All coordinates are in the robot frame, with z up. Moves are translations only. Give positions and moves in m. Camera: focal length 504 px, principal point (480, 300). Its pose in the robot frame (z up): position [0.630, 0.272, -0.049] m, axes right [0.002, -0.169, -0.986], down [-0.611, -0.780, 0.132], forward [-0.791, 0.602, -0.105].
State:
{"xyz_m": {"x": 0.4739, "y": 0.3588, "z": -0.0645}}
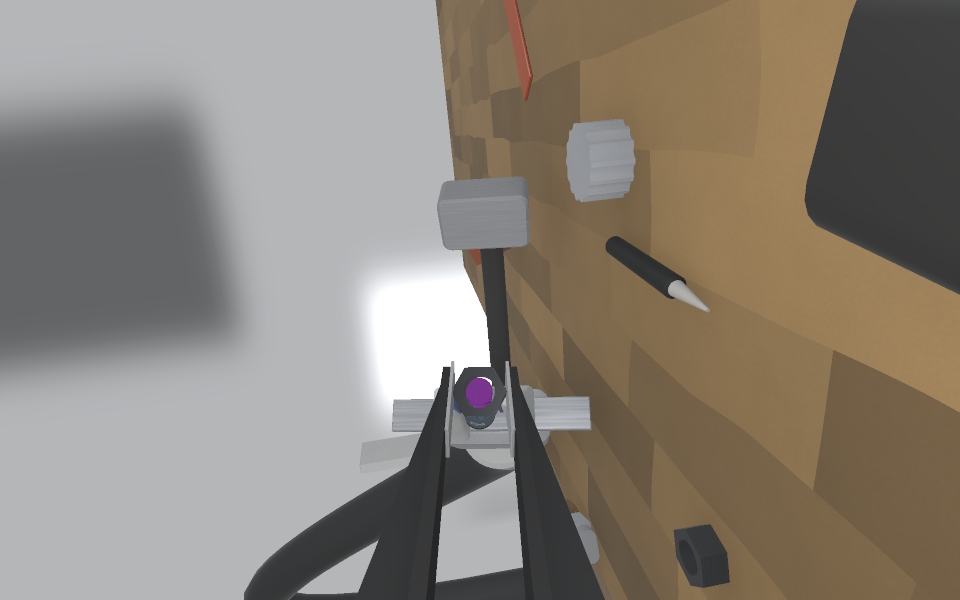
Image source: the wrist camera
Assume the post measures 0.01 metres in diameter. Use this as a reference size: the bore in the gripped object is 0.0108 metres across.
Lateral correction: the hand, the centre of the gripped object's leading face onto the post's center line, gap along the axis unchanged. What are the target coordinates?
{"x": 0.4744, "y": 0.3603, "z": -0.0640}
